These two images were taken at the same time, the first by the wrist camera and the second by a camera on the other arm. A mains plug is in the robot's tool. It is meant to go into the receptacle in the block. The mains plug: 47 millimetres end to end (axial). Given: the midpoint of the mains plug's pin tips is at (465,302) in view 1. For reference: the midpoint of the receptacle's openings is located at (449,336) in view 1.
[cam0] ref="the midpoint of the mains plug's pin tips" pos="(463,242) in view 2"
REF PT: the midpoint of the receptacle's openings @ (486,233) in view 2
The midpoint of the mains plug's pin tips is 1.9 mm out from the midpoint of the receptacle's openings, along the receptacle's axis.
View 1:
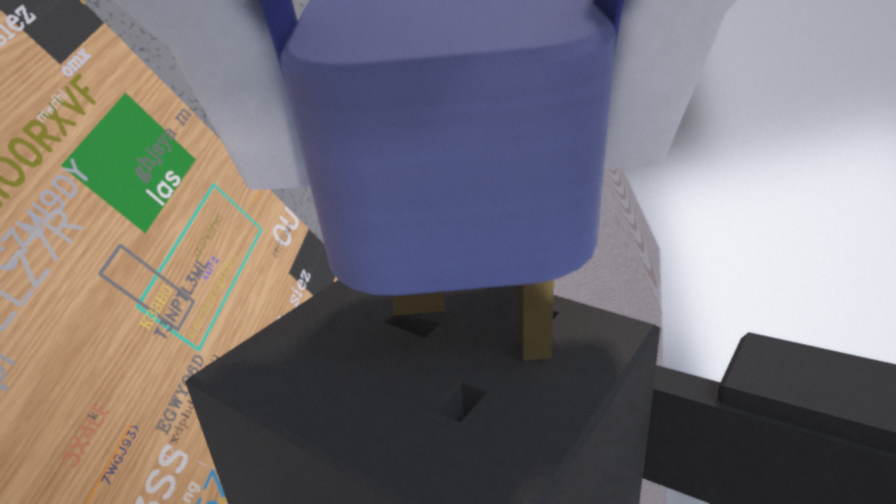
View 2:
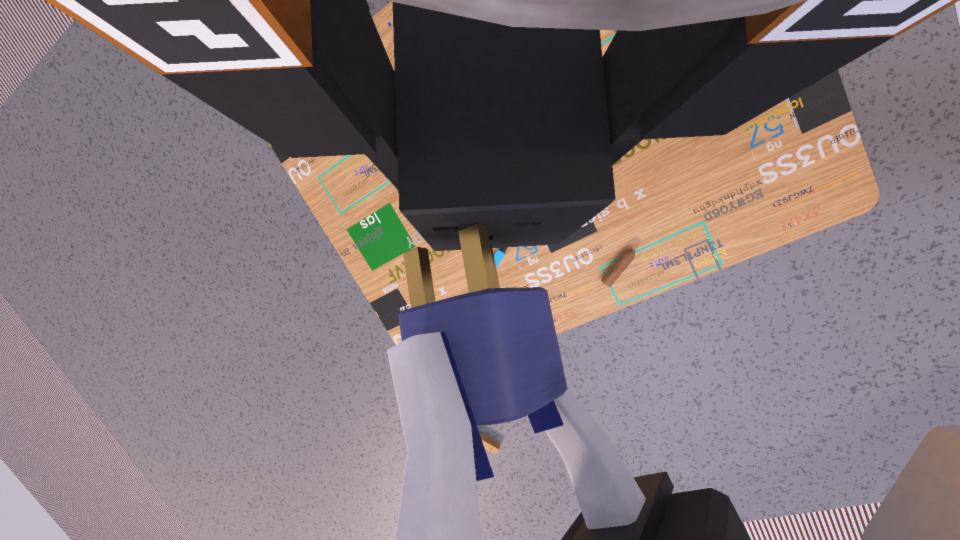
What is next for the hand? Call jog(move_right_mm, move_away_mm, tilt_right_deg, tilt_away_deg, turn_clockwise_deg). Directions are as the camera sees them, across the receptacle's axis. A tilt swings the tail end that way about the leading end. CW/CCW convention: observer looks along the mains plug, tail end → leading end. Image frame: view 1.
jog(-2.8, -6.3, 1, 8, 38)
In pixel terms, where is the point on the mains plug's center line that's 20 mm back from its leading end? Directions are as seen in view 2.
(475,308)
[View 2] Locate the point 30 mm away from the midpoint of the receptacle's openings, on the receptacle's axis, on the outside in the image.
(492,336)
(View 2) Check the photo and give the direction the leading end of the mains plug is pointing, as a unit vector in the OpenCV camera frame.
[-0.17, -0.97, 0.17]
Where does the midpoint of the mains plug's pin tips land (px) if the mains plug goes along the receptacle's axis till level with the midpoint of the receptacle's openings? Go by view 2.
(463,235)
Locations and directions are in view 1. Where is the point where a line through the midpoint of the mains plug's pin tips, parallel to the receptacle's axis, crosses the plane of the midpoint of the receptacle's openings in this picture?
(465,312)
